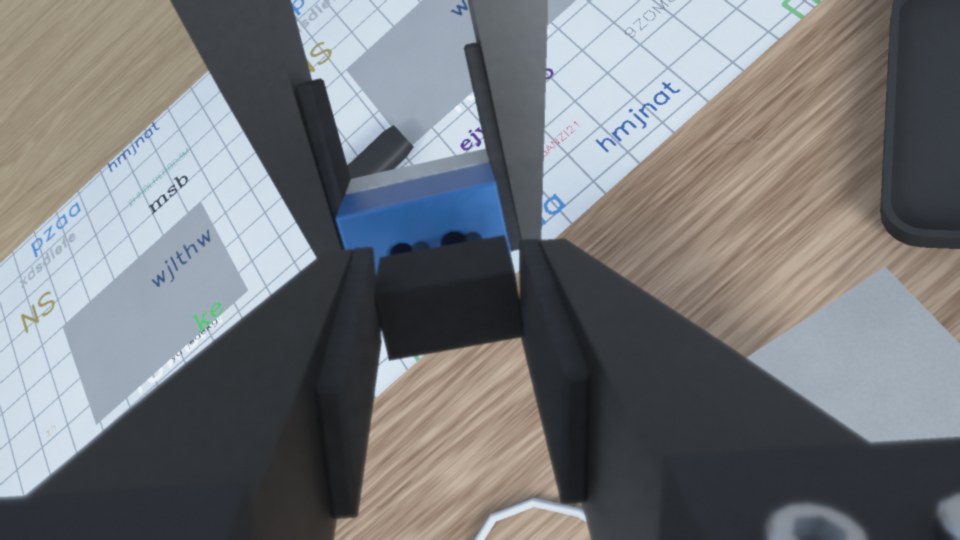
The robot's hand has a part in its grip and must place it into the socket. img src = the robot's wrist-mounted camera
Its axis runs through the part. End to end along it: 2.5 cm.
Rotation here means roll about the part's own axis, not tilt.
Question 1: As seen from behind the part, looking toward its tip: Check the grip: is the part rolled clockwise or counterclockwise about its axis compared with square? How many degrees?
counterclockwise, 8 degrees
